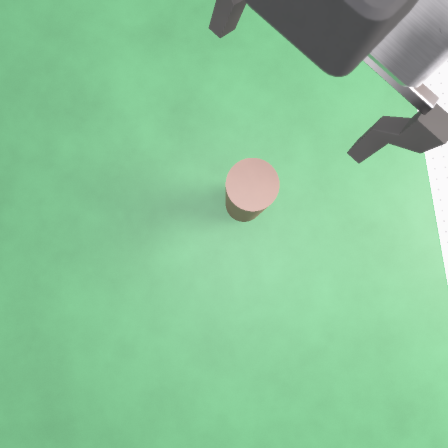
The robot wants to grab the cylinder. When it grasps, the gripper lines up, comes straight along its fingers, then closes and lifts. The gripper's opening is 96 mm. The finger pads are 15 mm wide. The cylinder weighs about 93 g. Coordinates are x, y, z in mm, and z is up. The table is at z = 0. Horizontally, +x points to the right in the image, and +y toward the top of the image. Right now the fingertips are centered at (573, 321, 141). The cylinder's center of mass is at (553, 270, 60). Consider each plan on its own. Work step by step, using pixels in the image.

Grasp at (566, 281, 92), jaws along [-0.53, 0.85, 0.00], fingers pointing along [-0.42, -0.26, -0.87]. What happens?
Open fingertips: (231, 115) and (306, 233)
Their height above the table: 92 mm
Way in: clear.
The fingers overlap it by 12 mm from their tips.
They meet a corner or a slope.
That's too steep for friction to hold.
Answer: It slips out as the fingers close.

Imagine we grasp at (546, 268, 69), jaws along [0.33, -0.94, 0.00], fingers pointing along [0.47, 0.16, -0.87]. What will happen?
Open fingertips: (216, 136) and (259, 258)
Their height above the table: 69 mm
Way in: clear.
The fingers overlap it by 31 mm from their tips.
Width at the pads: 32 mm
Once gripped, the pads press on it about 10° from head-on.
Weight: about 93 g
Center of mass: (247, 195)
The pads can hold that.
Answer: It's held firmly, and lifts cleanly.

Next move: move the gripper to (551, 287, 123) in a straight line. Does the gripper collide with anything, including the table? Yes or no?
Path of the gripper's tip: (289, 89) to (249, 155)
Height above the table: 141 mm to 123 mm
Nothing is in the way.
Answer: No

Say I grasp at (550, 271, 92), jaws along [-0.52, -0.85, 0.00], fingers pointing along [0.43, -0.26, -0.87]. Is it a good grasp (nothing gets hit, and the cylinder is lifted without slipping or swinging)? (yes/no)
Open fingertips: (208, 248) and (281, 129)
Their height above the table: 92 mm
Way in: clear.
The fingers overlap it by 30 mm from their tips.
Width at the pads: 32 mm
Once gripped, the pads press on it head-on.
Weight: about 93 g
Center of mass: (247, 195)
The pads can hold that.
Answer: yes

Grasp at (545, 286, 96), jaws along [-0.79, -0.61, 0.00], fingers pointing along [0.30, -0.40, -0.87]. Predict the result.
Open fingertips: (181, 209) and (294, 123)
Their height above the table: 96 mm
Way in: clear.
The fingers overlap it by 11 mm from their tips.
They only catch its edge, so the first finger pushes it aside.
Answer: A finger catches its edge, and pushes it aside.

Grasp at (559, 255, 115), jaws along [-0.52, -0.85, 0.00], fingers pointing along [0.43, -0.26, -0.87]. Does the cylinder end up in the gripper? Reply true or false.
Open fingertips: (221, 274) and (301, 144)
Their height above the table: 115 mm
Way in: clear.
The fingers overlap it by 10 mm from their tips.
Width at the pads: 32 mm
Once gripped, the pads press on it about 10° from head-on.
Weight: about 93 g
Center of mass: (247, 195)
The pads can hold that.
Answer: true

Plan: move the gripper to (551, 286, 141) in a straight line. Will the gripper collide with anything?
Path of the gripper's tip: (289, 89) to (251, 150)
Height above the table: 141 mm to 141 mm
Nothing is in the way.
Answer: No.

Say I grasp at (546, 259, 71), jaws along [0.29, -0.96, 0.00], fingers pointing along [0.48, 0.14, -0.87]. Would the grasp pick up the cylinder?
Open fingertips: (219, 146) and (257, 271)
Their height above the table: 71 mm
Way in: clear.
The fingers overlap it by 26 mm from their tips.
Width at the pads: 30 mm
Once gripped, the pads press on it about 20° from head-on.
Weight: about 93 g
Center of mass: (247, 195)
The pads can hold that.
Answer: Yes
